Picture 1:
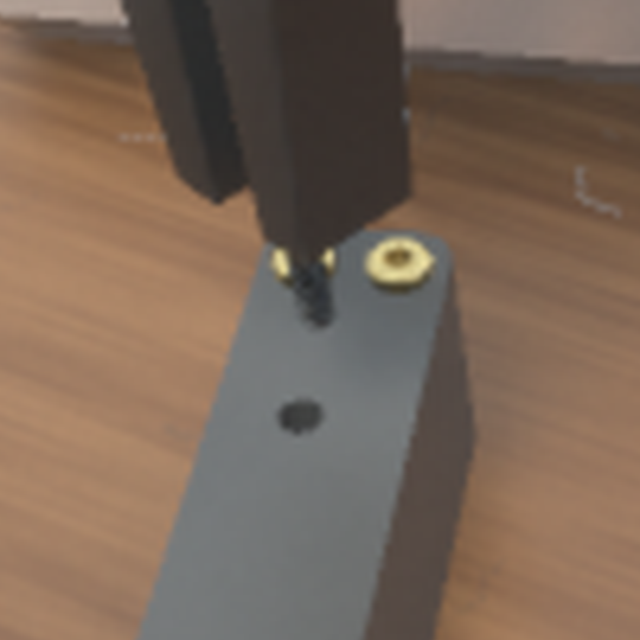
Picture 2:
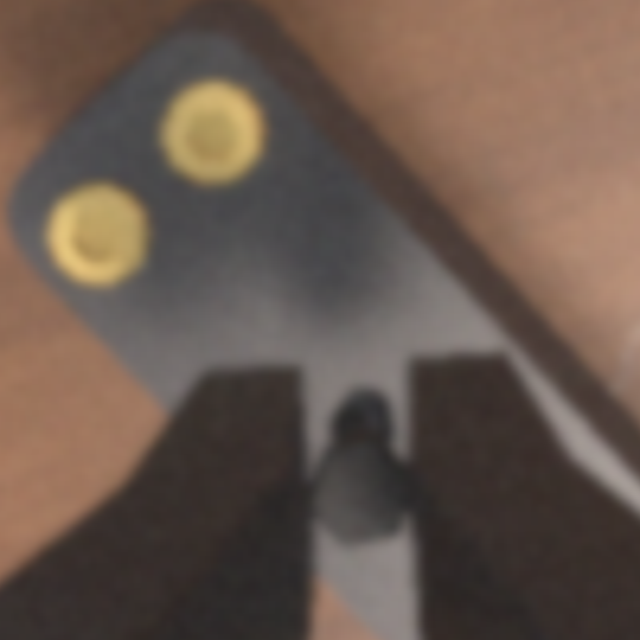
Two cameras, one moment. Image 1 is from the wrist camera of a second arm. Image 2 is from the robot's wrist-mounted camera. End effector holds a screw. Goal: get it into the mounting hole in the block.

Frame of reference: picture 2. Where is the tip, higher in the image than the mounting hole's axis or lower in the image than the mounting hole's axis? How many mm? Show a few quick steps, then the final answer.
Tip at [366, 411], mounting hole at [362, 429]
Gap along the axis ≈ 9.1 mm
Pushed straight in, it lands at [368, 372]
Its miss has a component of 57.1 px up in the image
Scale that way ≈ 17.39 px/mm
Offset = 57.1 / 17.39 = 3.3 mm
Final answer: 3.3 mm higher
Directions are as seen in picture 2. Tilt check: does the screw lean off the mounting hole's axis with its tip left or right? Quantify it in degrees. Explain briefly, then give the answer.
Tip at [366, 411]
10 mm back along its center line: [363, 461]
If it were straight, that would be at [363, 461]
The difference has a component of 0.0 px left
At about 20.41 px/mm, that's 0.0 / 20.41 = 0.0 mm
Its tail end leans asin(0.0 / 10) = 0° that way
Final answer: 0 deg
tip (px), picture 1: [317, 318]
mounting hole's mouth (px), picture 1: [300, 416]
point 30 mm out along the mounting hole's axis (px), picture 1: [231, 120]
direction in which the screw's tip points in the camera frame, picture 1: [0.00, 0.61, 0.79]
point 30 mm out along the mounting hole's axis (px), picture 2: [352, 592]
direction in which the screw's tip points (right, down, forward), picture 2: [0.03, -0.14, 0.99]
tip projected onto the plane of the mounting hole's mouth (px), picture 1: [334, 399]
